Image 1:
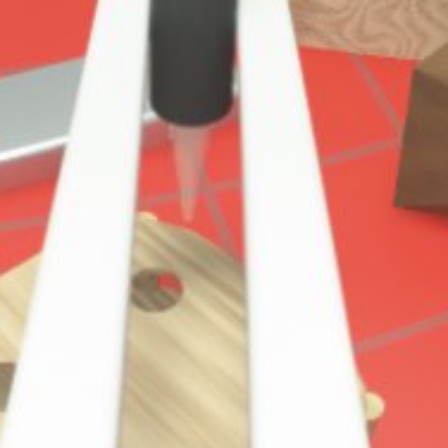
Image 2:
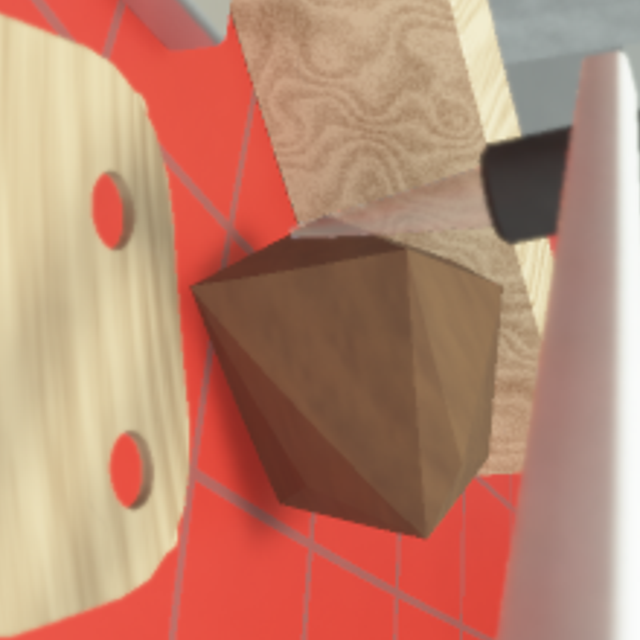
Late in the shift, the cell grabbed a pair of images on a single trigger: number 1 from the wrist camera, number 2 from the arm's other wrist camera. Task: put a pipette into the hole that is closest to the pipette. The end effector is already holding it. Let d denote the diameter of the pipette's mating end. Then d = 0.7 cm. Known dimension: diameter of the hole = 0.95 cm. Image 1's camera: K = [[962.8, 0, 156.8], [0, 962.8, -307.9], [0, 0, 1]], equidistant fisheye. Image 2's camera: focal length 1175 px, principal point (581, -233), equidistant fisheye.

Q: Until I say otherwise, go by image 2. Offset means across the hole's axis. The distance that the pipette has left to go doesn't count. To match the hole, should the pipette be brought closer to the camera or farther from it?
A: Closer

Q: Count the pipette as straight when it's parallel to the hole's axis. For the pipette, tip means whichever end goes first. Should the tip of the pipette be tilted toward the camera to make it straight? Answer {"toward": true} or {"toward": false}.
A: {"toward": false}

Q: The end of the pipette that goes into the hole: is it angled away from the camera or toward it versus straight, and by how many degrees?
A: Toward the camera, 5.7°

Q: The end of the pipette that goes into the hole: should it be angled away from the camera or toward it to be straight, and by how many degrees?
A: Away from the camera, 5.7°

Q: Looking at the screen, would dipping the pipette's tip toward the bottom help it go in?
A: No

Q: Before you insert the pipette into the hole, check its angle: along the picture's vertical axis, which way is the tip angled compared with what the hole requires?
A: Down

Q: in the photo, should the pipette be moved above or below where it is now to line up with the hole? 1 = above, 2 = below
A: 1
